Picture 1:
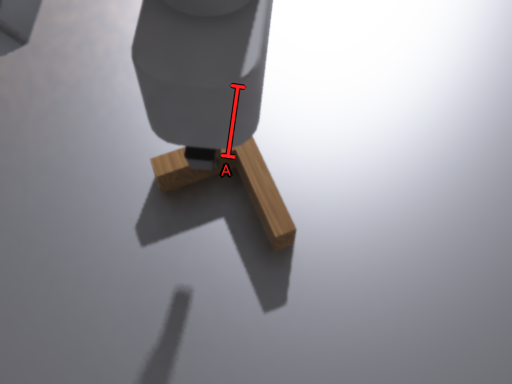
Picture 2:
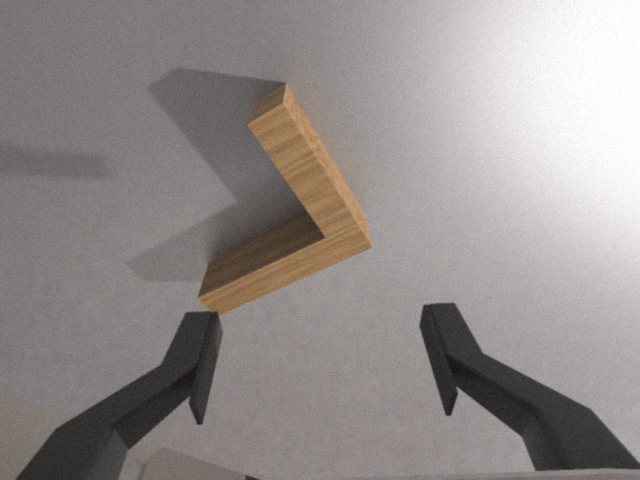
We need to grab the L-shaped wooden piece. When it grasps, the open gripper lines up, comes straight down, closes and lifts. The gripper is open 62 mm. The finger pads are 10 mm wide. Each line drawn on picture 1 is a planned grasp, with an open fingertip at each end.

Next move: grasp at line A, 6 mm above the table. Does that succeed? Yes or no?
No
